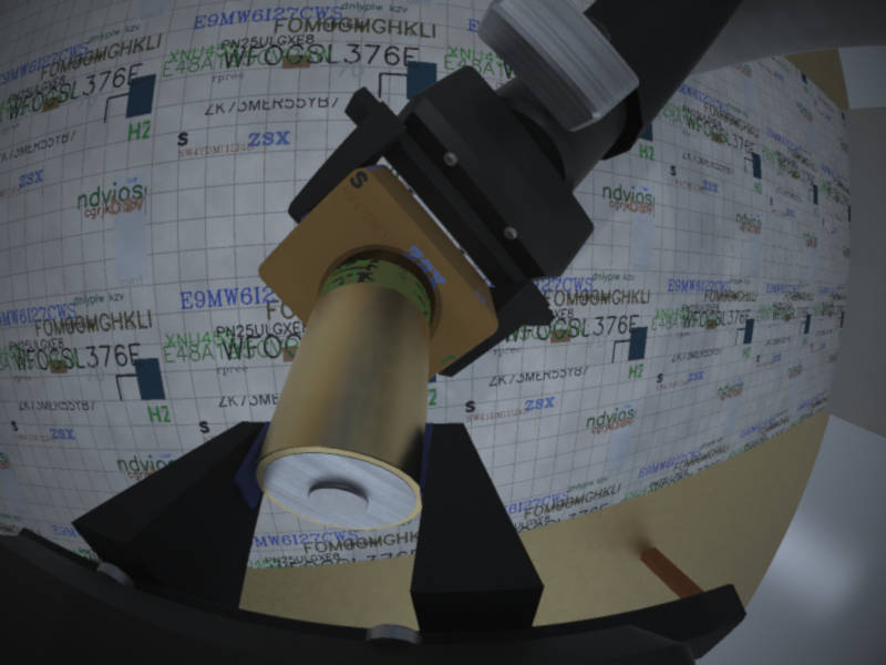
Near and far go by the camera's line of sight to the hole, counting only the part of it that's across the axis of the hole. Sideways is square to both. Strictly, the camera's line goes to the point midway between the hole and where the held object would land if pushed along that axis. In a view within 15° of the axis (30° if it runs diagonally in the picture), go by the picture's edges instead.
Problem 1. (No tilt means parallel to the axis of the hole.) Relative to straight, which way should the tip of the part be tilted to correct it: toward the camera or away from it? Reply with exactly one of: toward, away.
away
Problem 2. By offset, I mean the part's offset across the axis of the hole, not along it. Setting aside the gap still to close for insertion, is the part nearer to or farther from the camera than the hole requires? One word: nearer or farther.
nearer
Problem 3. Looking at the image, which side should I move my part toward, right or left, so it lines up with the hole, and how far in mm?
Right, 0.9 mm
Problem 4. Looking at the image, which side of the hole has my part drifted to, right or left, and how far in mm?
Left, 0.9 mm
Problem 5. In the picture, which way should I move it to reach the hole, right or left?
right
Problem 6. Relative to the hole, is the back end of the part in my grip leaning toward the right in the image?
Yes
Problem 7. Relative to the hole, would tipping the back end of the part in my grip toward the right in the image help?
No
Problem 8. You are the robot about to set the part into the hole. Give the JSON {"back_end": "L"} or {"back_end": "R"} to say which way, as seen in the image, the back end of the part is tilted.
{"back_end": "R"}
